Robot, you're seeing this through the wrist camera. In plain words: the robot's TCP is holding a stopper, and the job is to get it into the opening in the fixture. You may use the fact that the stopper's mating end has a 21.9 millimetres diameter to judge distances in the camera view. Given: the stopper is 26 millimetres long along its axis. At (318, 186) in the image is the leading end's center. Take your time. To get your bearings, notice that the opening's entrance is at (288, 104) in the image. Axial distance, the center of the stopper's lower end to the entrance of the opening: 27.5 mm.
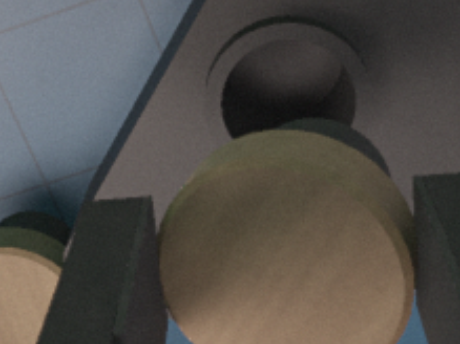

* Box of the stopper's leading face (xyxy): [248, 118, 392, 251]
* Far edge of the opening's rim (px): (297, 165)
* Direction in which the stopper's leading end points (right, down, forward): [0.25, -0.36, 0.90]
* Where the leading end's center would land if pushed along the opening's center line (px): (307, 116)
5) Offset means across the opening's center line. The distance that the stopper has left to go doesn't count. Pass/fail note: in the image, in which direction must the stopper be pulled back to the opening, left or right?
Left
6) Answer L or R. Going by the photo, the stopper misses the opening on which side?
R
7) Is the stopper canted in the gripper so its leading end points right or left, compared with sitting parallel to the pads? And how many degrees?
Right, 14°
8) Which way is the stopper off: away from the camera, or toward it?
away
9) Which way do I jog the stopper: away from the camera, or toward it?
toward
